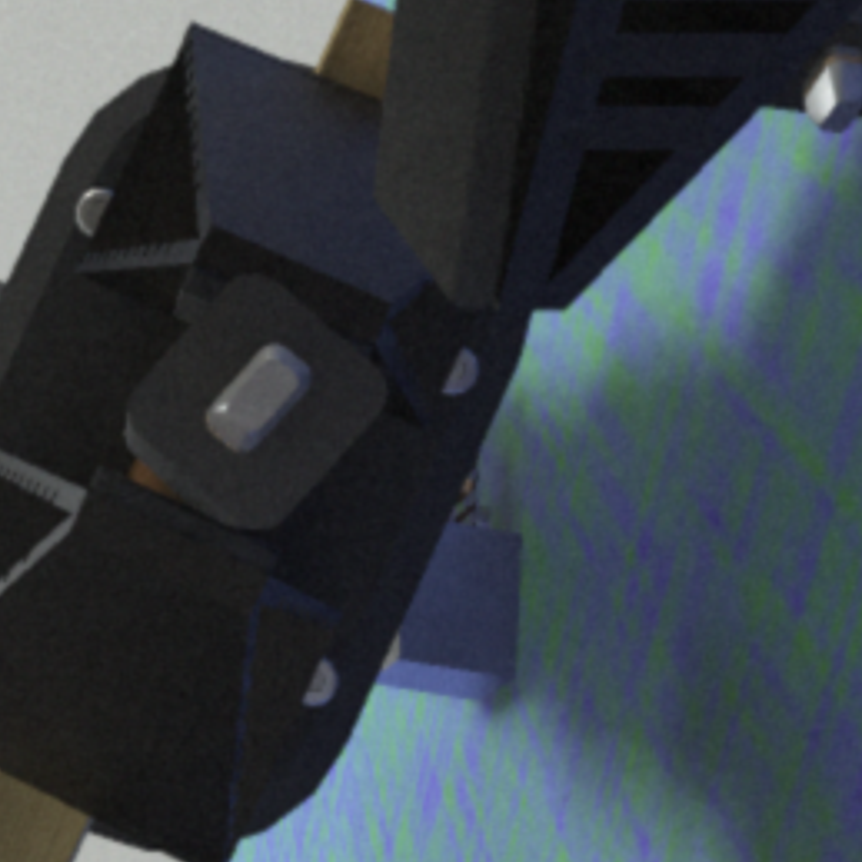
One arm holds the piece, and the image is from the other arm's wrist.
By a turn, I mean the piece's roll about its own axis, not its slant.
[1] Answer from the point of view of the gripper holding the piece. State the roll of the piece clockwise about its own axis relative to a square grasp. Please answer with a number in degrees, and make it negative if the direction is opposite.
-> -16.9

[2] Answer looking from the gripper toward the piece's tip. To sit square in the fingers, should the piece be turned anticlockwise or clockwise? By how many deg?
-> Clockwise, 16.9 degrees

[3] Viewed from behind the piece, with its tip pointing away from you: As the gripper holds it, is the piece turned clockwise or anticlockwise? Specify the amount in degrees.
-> Anticlockwise, 16.9 degrees
